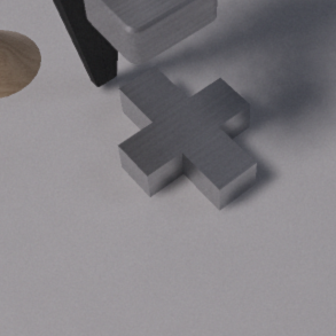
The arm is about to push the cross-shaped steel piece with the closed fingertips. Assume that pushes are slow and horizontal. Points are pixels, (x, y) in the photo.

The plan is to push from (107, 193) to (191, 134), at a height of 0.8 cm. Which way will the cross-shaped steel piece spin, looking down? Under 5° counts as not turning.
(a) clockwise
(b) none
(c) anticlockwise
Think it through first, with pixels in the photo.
In the photo, it goes mostly right.
The center of mass is at (186, 135).
The push's line passes through the center of mass.
Pushing right, through the center of mass, slides it with almost no turn.
Answer: b
